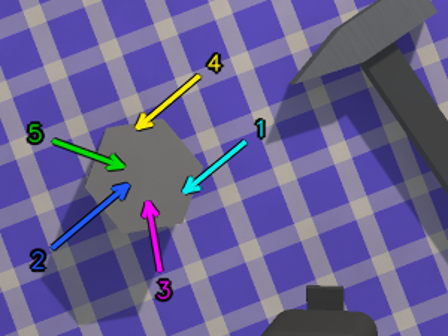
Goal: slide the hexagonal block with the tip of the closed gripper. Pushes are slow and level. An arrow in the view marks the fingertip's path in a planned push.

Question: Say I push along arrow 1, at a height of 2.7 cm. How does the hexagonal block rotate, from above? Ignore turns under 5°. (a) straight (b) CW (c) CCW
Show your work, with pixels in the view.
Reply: The push goes from (244, 142) to (185, 191).
In the view, it goes mostly left.
The center of mass is at (143, 174).
The push's line passes below the center of mass.
Pushing left, below the center of mass, turns it clockwise.
Answer: b
